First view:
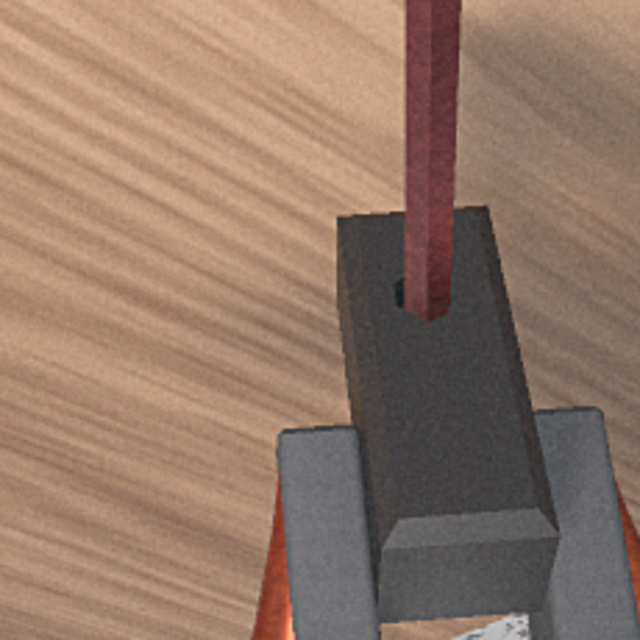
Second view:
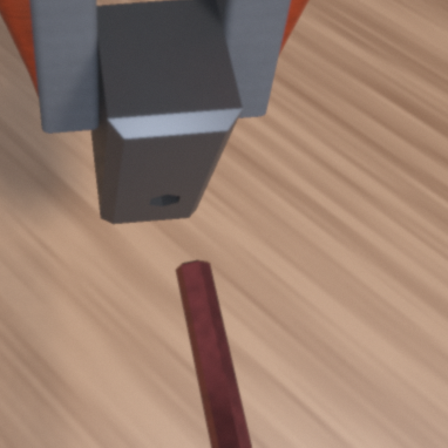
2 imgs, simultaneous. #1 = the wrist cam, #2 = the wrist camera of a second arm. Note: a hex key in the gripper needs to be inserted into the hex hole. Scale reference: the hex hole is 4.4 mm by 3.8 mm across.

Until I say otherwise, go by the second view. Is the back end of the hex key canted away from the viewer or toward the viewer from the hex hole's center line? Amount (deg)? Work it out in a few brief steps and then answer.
If it were straight, the hex key would be seen about 76° from end-on
It's seen about 76° from end-on
Its back end leans 76 - 76 = 0°
Answer: 0 deg
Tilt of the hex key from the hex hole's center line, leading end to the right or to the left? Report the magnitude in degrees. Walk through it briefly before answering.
Leading end at (192, 264)
10 mm back along its center line: (212, 359)
If it were straight, that would be at (209, 360)
The difference has a component of 3.6 px to the right
At about 9.84 px/mm, that's 3.6 / 9.84 = 0.4 mm
Its back end leans asin(0.4 / 10) = 2° that way, so its leading end points to the left
Answer: Left, 2 deg
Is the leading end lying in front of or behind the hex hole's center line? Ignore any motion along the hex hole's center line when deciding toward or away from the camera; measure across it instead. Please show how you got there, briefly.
The second view: leading end at (192, 264), hex hole at (164, 200)
The first view: leading end at (427, 301), hex hole at (417, 293)
Let g be the gap along the axis, d the offset away from the second view's camera, and s the offset to the right in the second view
s ≈ 1.9 mm
In the second view it looks 7.3 mm out along the axis: 0.94 g + 0.34 d = 7.3
In the first view it looks -0.5 mm out along the axis: 0.52 g + 0.78 d - 0.33 s = -0.5
Solving: g = 10.2 mm, d = -6.6 mm
Answer: In front
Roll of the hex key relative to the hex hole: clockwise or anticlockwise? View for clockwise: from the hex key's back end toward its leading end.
Clockwise
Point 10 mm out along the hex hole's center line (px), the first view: (422, 226)
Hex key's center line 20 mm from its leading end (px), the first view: (430, 144)
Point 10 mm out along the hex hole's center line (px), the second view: (177, 278)
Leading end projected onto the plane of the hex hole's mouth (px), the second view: (177, 179)
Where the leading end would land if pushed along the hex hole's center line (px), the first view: (422, 368)
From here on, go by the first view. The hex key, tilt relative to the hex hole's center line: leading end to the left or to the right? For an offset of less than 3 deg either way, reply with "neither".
neither
